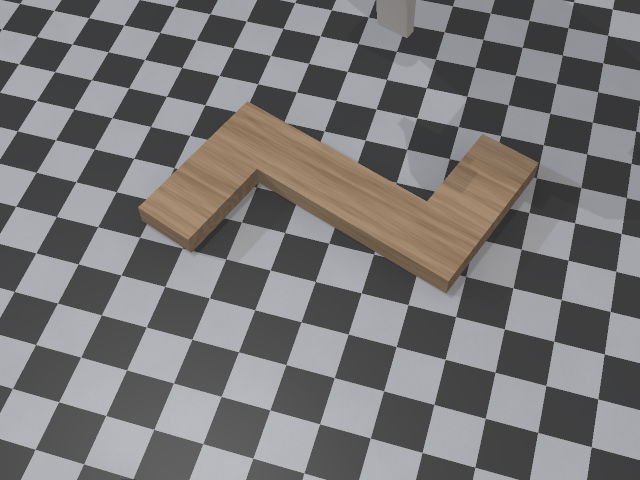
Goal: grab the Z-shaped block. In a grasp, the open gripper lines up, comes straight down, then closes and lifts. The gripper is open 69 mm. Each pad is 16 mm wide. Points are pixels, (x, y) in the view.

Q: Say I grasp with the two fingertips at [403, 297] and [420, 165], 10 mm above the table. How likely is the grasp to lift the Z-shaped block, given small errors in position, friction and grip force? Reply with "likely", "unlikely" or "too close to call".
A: too close to call
